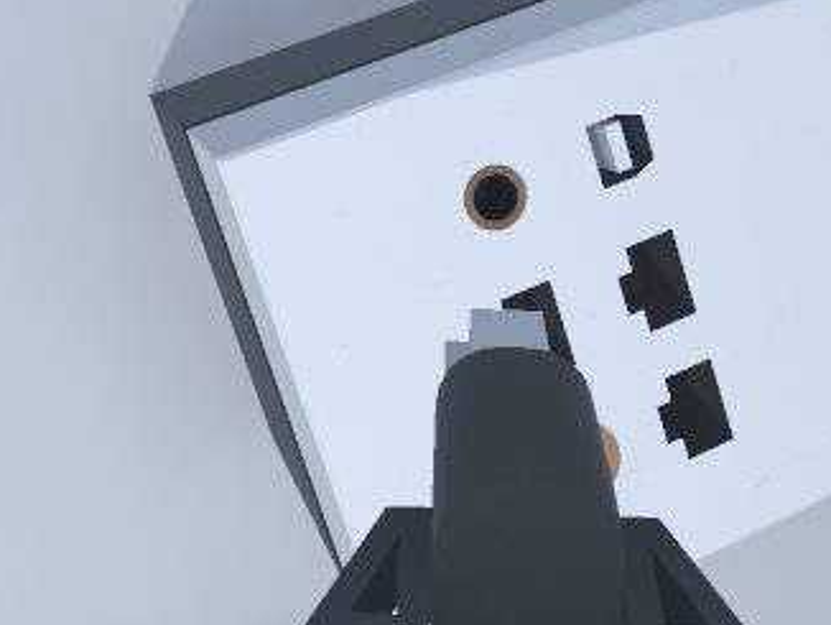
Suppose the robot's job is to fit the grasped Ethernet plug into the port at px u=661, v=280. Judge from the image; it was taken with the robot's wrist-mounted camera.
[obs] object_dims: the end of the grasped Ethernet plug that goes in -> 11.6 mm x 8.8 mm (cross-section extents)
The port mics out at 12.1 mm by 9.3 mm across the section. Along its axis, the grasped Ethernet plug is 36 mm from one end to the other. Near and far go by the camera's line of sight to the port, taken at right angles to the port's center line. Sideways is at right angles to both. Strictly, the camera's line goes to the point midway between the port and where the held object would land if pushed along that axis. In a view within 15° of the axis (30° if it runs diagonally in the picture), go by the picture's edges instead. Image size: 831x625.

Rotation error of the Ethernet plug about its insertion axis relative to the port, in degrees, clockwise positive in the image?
+19
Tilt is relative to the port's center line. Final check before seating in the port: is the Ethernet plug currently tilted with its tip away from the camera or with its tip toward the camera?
It is tilted with its tip 11° away from the camera.
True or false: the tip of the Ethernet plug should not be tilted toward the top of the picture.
True
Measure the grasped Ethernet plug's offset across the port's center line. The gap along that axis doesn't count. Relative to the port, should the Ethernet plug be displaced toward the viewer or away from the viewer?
Away from the viewer
